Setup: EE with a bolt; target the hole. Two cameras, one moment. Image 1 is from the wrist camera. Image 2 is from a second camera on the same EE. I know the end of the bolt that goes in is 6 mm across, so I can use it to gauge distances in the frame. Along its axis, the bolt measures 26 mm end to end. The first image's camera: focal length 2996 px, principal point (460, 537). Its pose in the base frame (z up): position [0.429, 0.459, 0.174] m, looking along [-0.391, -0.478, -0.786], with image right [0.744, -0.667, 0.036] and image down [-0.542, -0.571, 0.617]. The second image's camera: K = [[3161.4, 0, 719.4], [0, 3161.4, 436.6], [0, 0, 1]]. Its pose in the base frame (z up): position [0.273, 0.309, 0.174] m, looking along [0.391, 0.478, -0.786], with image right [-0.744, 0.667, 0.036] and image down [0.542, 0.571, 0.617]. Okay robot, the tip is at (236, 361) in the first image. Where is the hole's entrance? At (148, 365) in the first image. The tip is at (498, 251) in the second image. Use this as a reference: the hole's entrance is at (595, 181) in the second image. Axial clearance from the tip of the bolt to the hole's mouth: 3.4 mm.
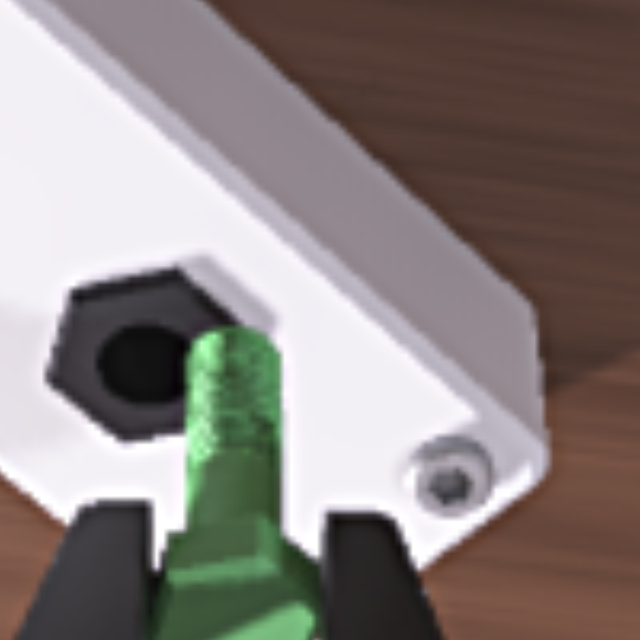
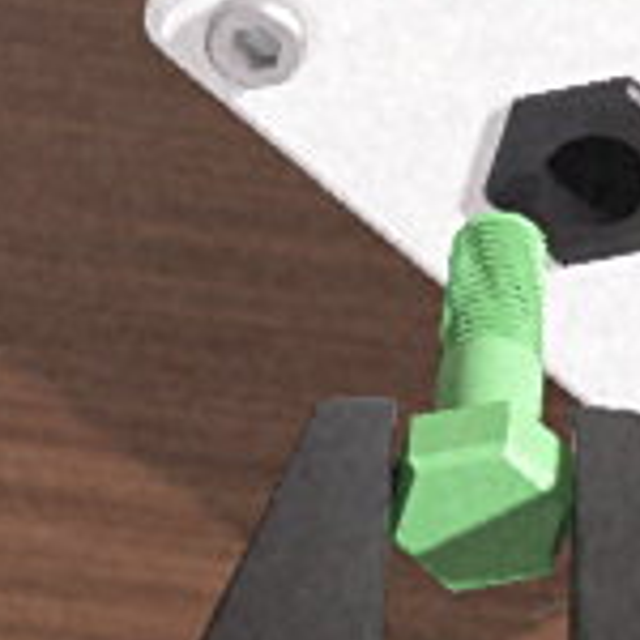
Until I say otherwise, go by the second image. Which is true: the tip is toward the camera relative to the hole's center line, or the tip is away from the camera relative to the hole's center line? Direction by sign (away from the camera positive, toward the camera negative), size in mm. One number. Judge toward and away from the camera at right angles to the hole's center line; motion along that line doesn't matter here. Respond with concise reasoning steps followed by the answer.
The second image: tip at (498, 251), hole at (595, 181)
The first image: tip at (236, 361), hole at (148, 365)
Let g be the gap along the axis, d the offset away from the second image's camera, and s the offset to the right in the second image
s ≈ -5.8 mm
In the second image it looks 4.1 mm out along the axis: 0.55 g + 0.83 d + 0.02 s = 4.1
In the first image it looks -0.8 mm out along the axis: 0.57 g - 0.82 d + 0.07 s = -0.8
Solving: g = 3.4 mm, d = 2.8 mm
Final answer: 2.8

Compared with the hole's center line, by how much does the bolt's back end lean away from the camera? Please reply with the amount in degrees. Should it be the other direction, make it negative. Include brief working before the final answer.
If it were straight, the bolt would be seen about 35° from end-on
It's seen about 34° from end-on
Its back end leans 35 - 34 = 1° toward the camera, so its tip points away from the camera
Final answer: -1

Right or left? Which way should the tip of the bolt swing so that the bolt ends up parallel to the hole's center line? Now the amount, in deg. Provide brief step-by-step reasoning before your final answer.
Tip at (498, 251)
20 mm back along its center line: (484, 454)
If it were straight, that would be at (491, 459)
The difference has a component of 7.0 px left
At about 18.32 px/mm, that's 7.0 / 18.32 = 0.4 mm
Its back end leans asin(0.4 / 20) = 1° that way, so its tip points right
Final answer: 1° left

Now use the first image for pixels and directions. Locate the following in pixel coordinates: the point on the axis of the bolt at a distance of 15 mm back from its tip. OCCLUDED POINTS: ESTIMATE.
(235, 509)

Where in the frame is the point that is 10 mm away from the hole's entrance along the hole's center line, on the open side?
(140, 458)

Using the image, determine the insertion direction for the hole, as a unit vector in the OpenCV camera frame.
[-0.04, -0.62, 0.79]

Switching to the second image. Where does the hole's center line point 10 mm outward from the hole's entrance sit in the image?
(596, 277)

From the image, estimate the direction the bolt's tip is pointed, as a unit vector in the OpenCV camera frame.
[-0.02, -0.60, 0.80]

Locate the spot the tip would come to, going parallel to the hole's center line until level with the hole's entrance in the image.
(499, 218)

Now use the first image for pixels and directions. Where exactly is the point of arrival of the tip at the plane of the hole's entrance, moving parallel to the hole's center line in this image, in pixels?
(237, 330)

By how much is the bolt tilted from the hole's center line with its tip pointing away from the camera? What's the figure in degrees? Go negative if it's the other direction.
-1
